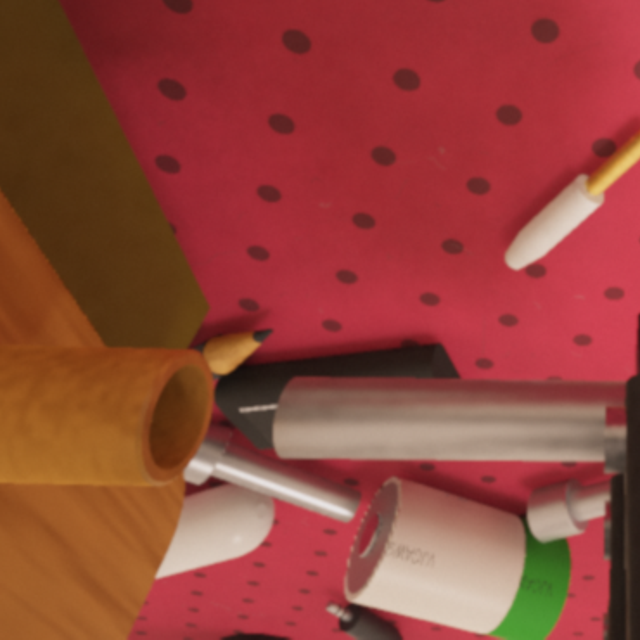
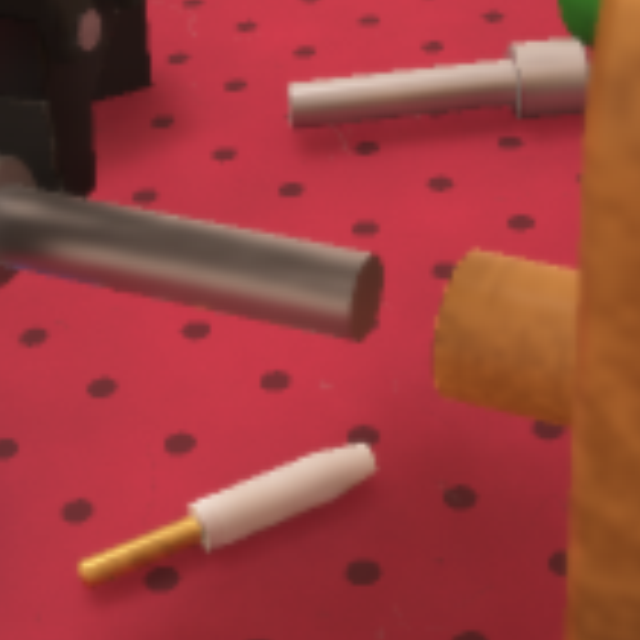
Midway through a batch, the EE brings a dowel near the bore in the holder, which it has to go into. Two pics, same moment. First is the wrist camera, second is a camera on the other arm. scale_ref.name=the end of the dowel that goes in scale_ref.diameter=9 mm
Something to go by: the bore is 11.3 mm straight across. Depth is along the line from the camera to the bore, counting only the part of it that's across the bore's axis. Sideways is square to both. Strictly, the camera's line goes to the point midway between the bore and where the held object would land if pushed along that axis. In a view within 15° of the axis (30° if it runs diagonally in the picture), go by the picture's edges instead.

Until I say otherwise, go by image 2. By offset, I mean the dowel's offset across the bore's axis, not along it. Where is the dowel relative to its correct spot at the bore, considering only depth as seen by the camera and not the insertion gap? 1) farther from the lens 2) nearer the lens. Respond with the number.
1

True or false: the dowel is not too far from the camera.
False

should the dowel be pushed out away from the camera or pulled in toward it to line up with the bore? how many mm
pulled in toward the camera, 3.7 mm
